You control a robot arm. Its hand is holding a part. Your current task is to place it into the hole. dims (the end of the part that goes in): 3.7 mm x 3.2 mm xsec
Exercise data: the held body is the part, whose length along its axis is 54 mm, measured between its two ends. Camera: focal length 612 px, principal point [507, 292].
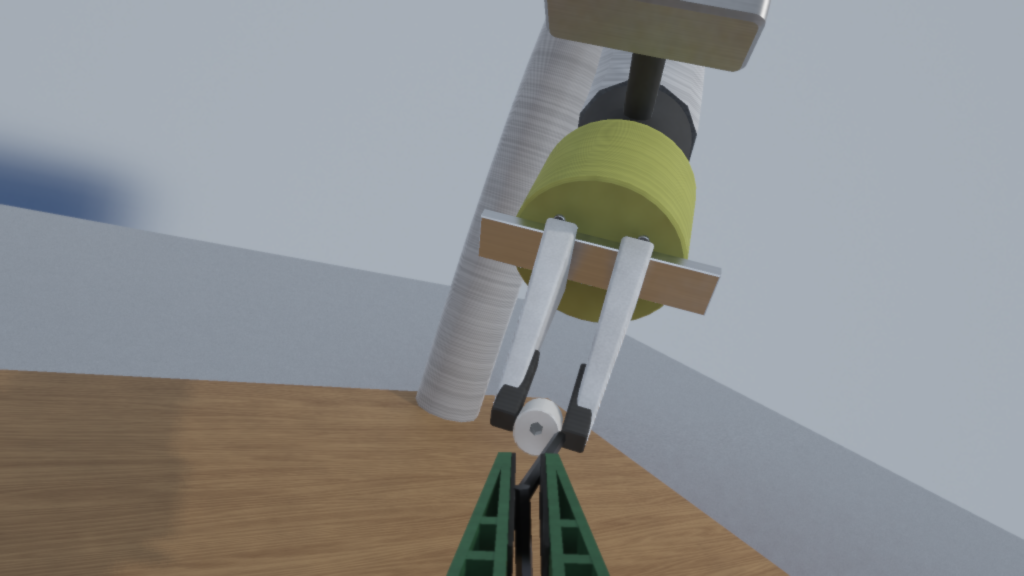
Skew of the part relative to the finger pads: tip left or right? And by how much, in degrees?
right, 12 degrees
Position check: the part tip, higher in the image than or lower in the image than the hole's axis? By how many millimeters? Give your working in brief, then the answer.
Tip at [560, 437], hole at [536, 428]
Gap along the axis ≈ 0.3 mm
Pushed straight in, it lands at [560, 436]
Its miss has a component of 7.2 px toward the bottom of the picture
Scale that way ≈ 3.45 px/mm
Offset = 7.2 / 3.45 = 2.1 mm
So: lower, 2.1 mm
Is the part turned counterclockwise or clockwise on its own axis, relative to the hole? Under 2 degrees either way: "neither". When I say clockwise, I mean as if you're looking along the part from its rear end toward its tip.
counterclockwise
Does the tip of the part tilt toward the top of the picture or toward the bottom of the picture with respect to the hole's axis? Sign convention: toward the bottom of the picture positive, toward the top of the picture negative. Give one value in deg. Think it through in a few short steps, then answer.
Tip at [560, 437]
50 mm back along its center line: [524, 492]
If it were straight, that would be at [547, 498]
The difference has a component of 5.0 px toward the top of the picture
At about 4.79 px/mm, that's 5.0 / 4.79 = 1.0 mm
Its rear end leans asin(1.0 / 50) = 1° that way, so its tip points toward the bottom of the picture
So: 1
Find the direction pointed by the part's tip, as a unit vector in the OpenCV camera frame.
[0.23, 0.00, 0.97]
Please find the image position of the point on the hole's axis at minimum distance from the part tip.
[536, 429]
